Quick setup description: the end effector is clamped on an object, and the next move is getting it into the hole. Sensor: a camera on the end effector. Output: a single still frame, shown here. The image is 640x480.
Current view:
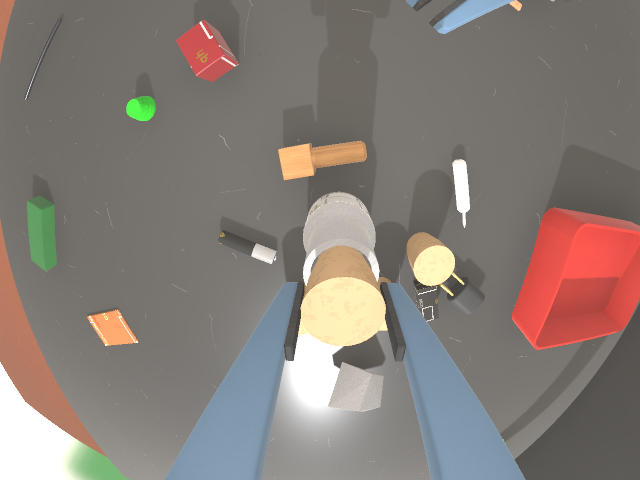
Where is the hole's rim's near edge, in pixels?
(339, 245)

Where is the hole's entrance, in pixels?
(341, 274)

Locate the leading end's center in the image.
(341, 269)

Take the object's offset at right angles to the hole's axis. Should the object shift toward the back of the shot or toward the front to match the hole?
Toward the back

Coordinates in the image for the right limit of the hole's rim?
(372, 272)

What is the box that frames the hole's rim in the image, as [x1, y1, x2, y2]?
[310, 245, 372, 300]

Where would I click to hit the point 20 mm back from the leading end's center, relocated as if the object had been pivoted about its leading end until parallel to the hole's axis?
(342, 292)

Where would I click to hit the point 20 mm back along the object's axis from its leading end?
(342, 292)

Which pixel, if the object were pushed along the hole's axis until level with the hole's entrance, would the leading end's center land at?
(341, 267)
